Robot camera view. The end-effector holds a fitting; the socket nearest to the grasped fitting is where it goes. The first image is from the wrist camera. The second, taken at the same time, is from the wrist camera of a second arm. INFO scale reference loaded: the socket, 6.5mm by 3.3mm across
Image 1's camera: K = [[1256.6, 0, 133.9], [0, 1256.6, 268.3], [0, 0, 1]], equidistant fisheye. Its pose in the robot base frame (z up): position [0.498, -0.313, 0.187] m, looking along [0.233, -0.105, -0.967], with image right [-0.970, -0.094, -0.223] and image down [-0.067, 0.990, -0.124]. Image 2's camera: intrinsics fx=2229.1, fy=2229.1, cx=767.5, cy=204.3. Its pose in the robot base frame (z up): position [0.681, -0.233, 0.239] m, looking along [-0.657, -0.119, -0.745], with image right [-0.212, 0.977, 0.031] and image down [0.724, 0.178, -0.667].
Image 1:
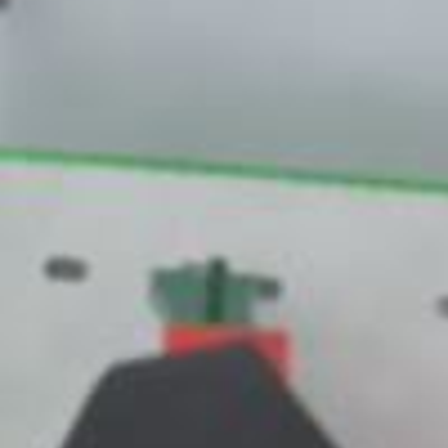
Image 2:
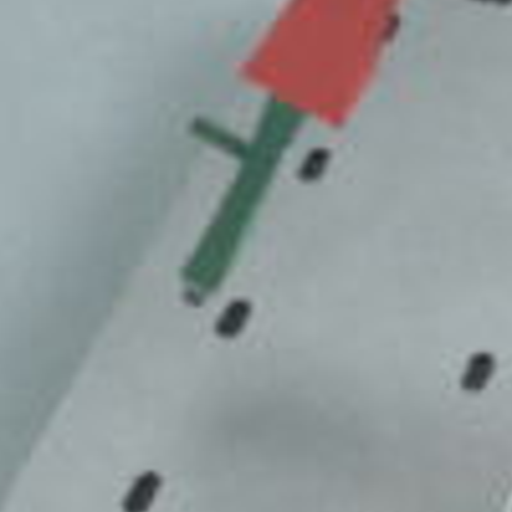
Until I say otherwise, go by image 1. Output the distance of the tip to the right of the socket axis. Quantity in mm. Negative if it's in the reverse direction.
-6.1

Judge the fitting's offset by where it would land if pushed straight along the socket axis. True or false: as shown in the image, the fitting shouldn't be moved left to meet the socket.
True

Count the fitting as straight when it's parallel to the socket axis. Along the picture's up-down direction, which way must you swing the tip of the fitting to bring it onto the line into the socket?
Downward

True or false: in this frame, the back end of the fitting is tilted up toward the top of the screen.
False

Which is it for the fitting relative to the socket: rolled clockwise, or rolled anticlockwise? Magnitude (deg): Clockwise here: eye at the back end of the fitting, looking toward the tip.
1° anticlockwise

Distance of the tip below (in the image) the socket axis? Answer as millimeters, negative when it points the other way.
-0.7

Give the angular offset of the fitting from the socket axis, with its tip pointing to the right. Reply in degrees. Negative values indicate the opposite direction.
-12

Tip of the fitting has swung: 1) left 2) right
1
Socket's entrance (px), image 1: x=259, y=288
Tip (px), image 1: x=199, y=273
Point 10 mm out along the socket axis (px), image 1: x=249, y=280
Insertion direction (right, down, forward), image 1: [0.22, 0.12, 0.97]
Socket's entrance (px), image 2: x=233, y=318
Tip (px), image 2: x=198, y=291
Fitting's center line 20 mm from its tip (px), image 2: x=257, y=173
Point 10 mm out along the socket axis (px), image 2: x=221, y=267
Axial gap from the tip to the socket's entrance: 12.7 mm
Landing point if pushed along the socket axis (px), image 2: x=214, y=356
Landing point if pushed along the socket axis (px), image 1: x=215, y=284
